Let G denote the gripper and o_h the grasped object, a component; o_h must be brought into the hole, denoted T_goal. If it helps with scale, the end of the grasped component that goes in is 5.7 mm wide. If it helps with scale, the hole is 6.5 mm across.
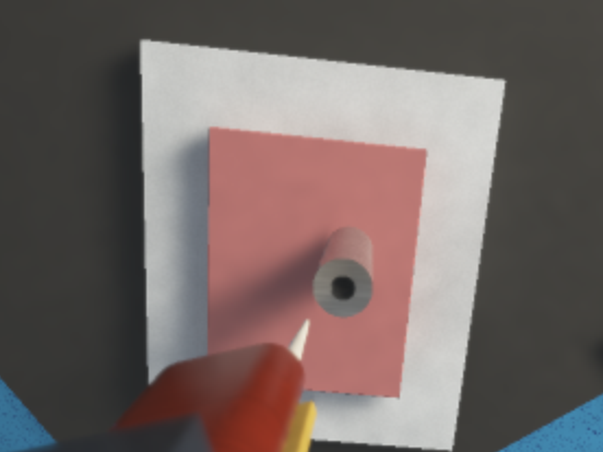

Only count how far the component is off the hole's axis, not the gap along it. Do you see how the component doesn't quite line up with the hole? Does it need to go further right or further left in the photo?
It needs to go further right.
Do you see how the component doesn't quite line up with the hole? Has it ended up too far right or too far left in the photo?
It's ended up too far left.
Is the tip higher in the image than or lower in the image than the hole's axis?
lower
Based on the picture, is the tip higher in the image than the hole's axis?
no
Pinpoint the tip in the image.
(307, 321)
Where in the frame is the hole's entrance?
(342, 288)
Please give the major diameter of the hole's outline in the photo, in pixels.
25 px
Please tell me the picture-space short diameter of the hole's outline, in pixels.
25 px
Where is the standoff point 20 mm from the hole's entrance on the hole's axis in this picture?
(339, 307)
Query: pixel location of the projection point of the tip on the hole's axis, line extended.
(341, 299)
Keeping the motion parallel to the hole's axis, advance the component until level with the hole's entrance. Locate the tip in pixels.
(310, 309)
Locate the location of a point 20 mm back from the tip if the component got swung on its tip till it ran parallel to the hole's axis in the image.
(300, 345)
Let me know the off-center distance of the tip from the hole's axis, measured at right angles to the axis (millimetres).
10.1 mm
